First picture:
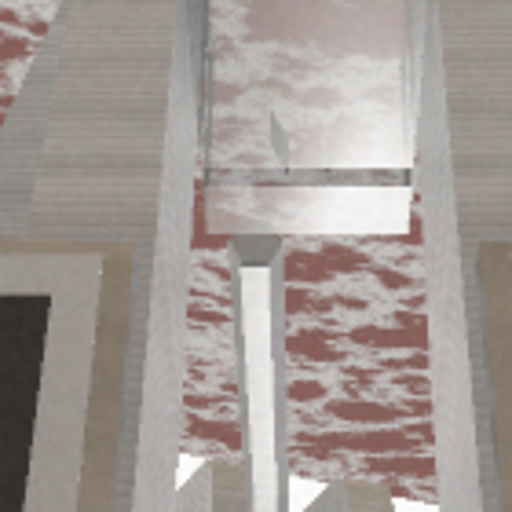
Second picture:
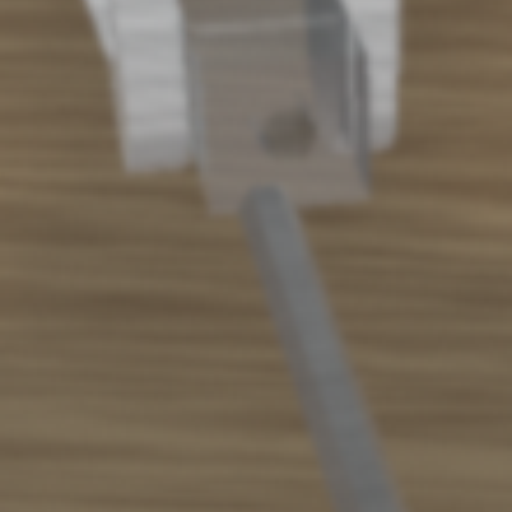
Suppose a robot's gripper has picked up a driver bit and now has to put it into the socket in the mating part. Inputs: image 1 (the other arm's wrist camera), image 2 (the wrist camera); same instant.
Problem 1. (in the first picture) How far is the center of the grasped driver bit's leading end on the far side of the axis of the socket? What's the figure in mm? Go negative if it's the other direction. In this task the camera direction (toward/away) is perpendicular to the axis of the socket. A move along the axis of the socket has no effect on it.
0
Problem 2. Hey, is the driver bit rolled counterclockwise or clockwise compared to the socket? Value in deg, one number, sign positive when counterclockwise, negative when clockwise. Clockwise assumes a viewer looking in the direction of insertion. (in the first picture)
+2
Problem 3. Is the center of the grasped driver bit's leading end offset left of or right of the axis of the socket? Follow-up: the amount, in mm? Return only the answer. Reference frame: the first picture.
left, 3 mm
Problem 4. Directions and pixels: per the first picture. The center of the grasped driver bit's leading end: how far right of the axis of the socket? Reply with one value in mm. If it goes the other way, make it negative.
-3
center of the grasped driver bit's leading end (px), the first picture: (255, 241)
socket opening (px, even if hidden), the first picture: (307, 147)
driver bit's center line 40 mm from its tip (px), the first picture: (267, 497)
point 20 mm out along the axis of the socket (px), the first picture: (307, 314)
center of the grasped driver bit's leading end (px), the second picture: (265, 206)
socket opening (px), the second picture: (288, 136)
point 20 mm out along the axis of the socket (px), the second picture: (350, 295)
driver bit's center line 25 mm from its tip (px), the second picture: (347, 442)
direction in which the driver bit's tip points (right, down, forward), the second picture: [-0.24, -0.61, 0.76]
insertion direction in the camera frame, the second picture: [-0.24, -0.61, 0.76]
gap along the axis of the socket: 10 mm
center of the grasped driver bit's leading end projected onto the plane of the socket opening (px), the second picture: (239, 133)
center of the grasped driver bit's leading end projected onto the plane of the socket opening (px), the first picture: (251, 155)
